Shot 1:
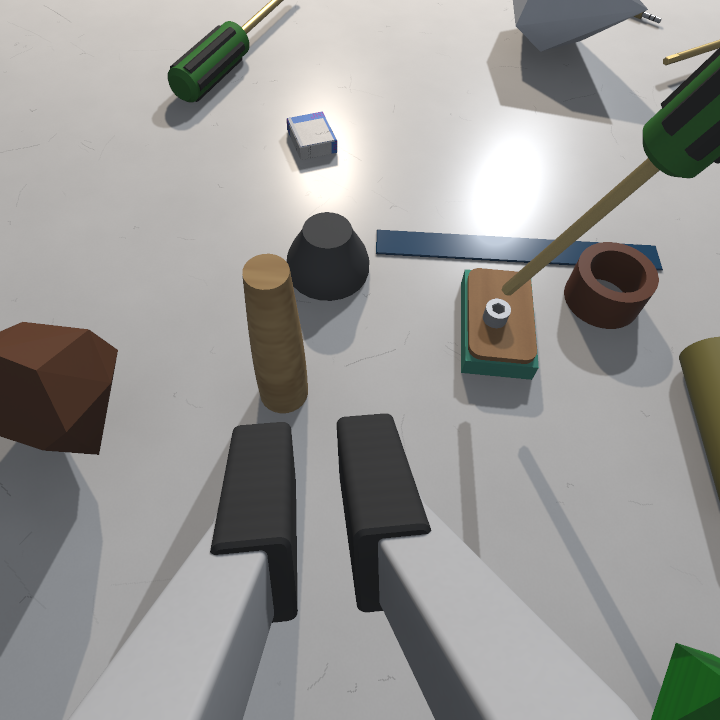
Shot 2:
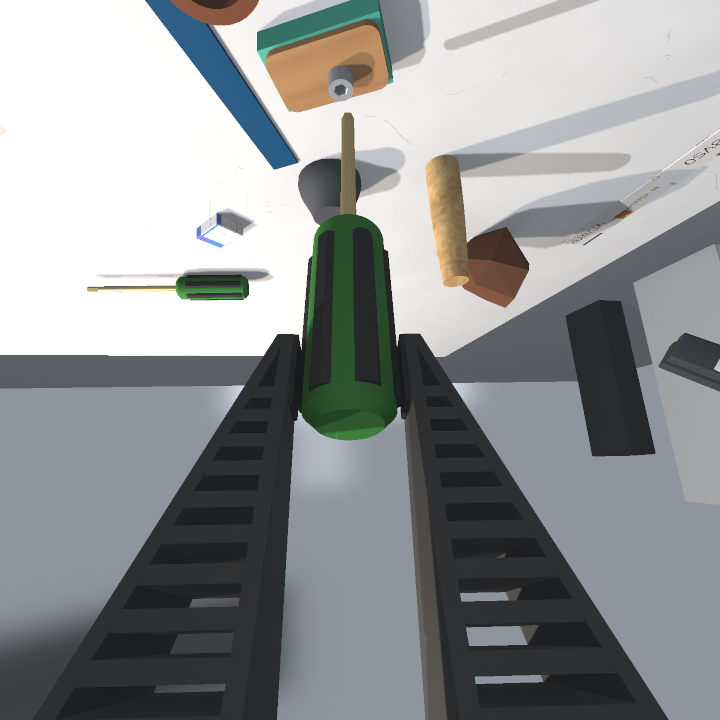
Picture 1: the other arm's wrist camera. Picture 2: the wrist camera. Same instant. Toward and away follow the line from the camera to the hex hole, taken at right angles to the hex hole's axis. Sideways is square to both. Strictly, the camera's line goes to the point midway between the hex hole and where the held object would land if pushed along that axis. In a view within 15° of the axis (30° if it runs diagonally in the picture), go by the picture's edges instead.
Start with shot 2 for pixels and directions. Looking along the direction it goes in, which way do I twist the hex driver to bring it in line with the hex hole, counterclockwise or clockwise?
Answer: Twist it 17° counterclockwise.
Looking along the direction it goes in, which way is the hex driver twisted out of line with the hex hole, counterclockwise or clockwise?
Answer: It's twisted 17° clockwise out of line.
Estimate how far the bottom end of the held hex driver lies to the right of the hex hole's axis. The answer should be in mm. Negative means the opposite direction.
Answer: 2.3
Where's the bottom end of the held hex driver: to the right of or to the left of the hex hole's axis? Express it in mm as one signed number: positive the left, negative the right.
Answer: -2.3
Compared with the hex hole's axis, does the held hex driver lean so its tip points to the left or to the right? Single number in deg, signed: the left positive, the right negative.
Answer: -2
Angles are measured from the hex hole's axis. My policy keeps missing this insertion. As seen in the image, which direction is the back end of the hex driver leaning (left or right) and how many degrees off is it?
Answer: Left, 2 degrees
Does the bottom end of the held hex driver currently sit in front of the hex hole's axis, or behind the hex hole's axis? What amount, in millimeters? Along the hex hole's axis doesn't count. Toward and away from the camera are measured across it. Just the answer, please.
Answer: in front, 0.2 mm
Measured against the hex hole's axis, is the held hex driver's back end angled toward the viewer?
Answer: yes
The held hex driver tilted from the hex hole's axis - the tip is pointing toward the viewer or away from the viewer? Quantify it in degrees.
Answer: away, 21°
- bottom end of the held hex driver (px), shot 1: (506, 291)
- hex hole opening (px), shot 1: (498, 308)
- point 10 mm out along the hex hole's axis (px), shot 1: (504, 294)
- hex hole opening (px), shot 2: (340, 90)
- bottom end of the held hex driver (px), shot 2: (347, 118)
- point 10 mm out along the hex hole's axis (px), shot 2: (341, 109)
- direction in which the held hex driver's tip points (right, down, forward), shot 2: [-0.02, -0.82, 0.57]
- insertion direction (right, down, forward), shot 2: [-0.06, -0.97, 0.24]
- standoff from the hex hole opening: 15.0 mm
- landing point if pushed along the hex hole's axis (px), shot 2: (346, 89)
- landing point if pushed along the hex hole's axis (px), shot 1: (497, 312)
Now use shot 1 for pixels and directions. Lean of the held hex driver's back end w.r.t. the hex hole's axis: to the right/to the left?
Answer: right
